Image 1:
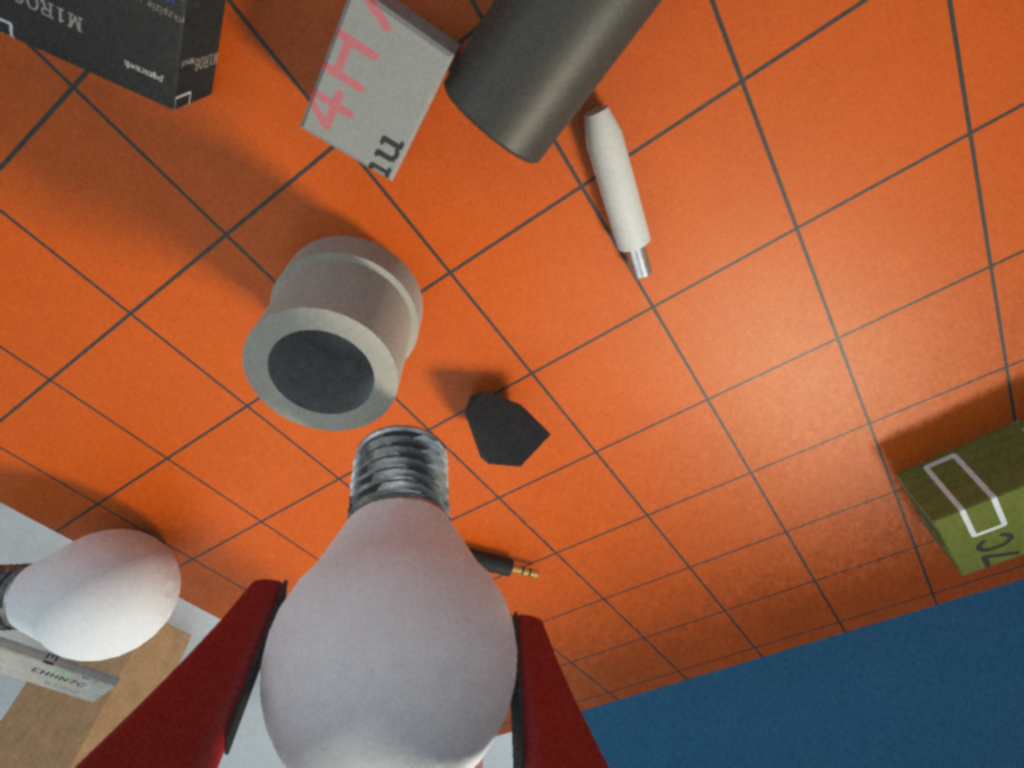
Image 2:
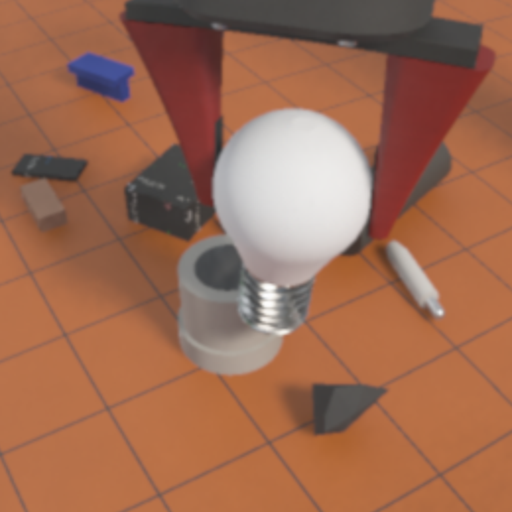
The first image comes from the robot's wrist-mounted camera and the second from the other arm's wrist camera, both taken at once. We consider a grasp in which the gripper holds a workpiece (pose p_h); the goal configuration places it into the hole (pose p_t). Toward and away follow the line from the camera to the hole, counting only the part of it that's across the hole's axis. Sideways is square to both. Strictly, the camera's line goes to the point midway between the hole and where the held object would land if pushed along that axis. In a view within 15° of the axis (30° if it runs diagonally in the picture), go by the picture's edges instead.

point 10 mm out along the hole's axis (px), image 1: [311, 398]
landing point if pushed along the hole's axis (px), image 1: [403, 447]
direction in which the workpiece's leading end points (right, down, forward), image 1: [-0.13, -0.63, 0.77]
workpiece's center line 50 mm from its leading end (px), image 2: [290, 203]
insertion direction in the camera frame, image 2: [0.03, 0.72, 0.70]
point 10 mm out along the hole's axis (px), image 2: [227, 247]
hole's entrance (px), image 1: [321, 374]
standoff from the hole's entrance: 3.5 mm
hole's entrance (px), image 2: [228, 267]
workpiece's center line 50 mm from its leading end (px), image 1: [395, 627]
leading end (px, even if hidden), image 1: [401, 455]
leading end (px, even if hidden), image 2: [271, 310]
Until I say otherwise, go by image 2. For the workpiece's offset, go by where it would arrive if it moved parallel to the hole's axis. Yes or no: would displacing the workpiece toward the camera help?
No
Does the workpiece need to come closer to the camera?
No.
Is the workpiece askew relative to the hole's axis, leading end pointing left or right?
left
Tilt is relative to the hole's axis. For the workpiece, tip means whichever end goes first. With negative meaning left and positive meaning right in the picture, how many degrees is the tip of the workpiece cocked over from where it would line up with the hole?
-6.3°
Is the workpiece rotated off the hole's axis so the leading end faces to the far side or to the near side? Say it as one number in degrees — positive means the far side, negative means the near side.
2.5
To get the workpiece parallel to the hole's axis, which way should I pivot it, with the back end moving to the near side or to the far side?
far side
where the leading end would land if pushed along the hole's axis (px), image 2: [271, 316]
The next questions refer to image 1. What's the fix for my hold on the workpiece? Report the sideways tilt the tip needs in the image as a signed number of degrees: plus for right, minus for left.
6.8°
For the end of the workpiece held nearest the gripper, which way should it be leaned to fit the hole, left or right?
left
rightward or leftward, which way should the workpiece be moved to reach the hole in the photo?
leftward
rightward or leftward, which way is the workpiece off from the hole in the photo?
rightward
